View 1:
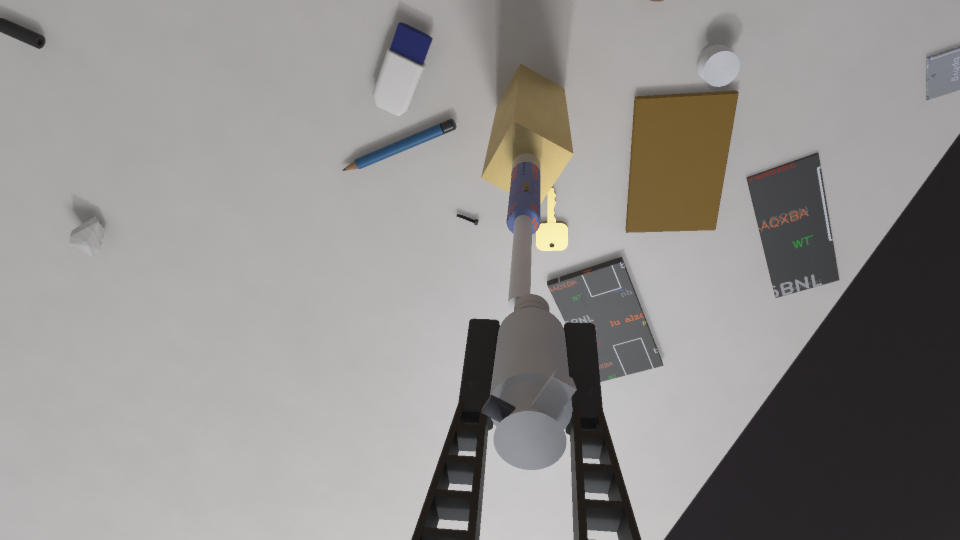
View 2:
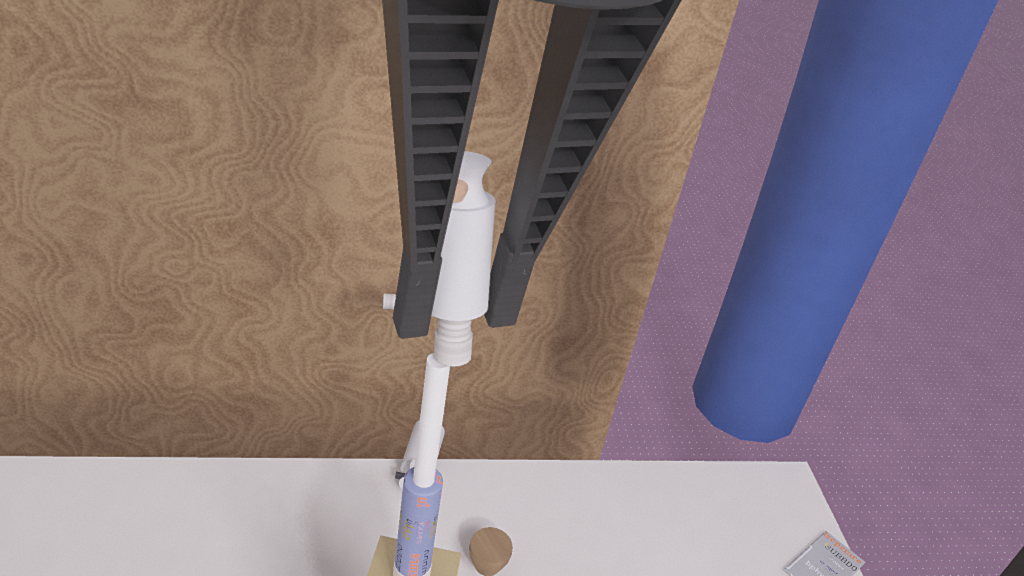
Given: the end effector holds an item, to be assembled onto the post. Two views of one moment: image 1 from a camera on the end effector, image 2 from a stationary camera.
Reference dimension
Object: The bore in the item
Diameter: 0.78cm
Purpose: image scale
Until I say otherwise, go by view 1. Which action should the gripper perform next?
Swing the item's rear end 11 degrees away from the camera, pivoting on its leading end. Move the item 4.1 mm left and 0.6 mm toward the camera. Then push it straight on.
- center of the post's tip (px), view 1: (518, 305)
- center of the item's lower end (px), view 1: (531, 309)
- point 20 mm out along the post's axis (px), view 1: (516, 347)
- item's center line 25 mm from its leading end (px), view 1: (531, 349)
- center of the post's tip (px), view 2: (438, 360)
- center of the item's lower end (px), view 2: (452, 356)
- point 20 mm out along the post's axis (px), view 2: (445, 309)
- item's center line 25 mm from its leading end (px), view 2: (456, 283)
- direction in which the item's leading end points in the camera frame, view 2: [-0.08, 0.89, 0.45]
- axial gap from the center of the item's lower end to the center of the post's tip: 1.2 mm
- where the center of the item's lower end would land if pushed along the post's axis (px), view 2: (452, 359)
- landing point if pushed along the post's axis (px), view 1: (531, 307)
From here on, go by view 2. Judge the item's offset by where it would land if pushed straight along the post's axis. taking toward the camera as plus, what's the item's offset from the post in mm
-0.9 mm
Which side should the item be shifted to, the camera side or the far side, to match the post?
The camera side, 0.9 mm.
